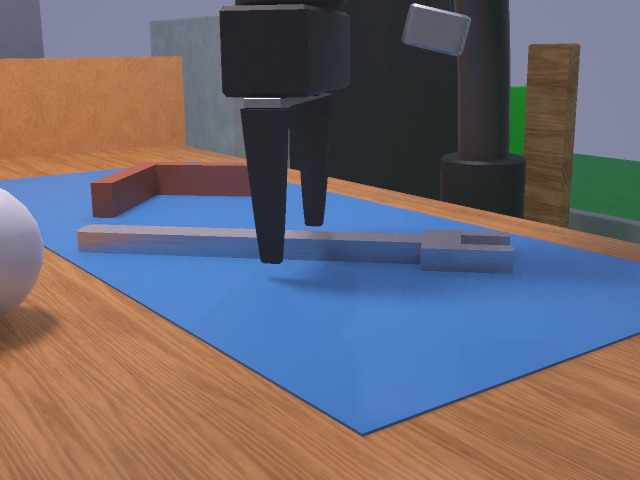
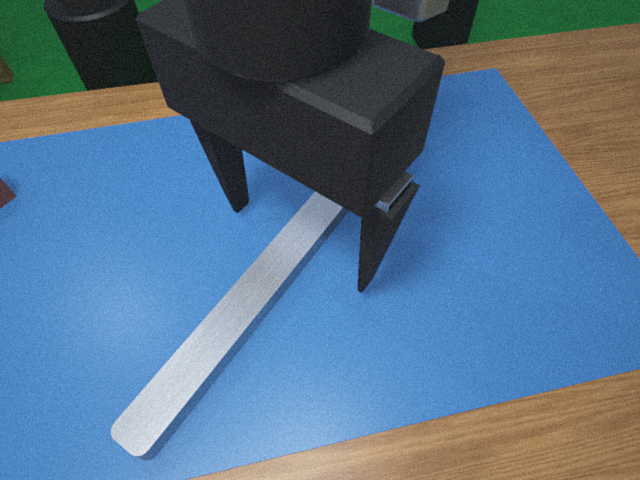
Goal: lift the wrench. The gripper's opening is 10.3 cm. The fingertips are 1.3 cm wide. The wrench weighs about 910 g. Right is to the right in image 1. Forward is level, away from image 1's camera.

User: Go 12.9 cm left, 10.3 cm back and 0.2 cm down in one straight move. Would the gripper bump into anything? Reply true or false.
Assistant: true
